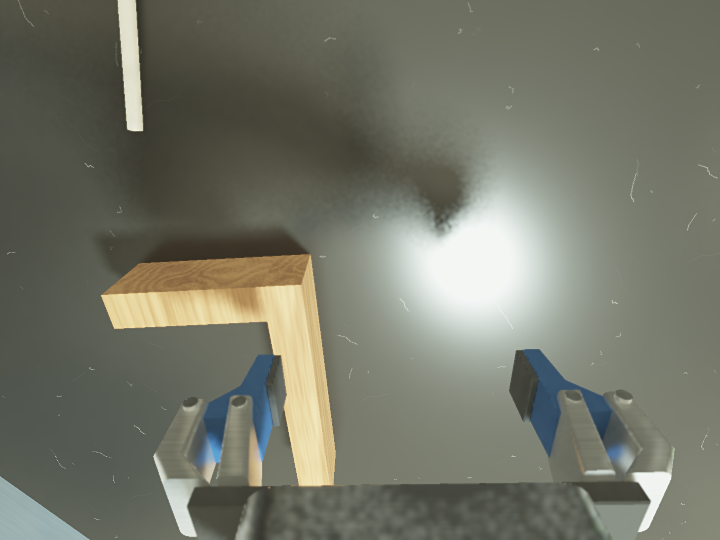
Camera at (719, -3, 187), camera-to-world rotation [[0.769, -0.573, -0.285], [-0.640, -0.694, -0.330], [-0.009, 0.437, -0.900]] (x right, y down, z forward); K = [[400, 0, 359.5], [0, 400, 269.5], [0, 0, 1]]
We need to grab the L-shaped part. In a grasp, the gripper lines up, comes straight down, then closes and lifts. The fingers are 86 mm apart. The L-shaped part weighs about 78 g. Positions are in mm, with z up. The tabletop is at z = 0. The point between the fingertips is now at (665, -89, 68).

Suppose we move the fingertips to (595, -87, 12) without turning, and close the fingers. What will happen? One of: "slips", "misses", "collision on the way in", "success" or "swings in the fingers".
success

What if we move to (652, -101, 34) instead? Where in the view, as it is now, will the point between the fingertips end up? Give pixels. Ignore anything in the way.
(386, 353)

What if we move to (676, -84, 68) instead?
(414, 349)
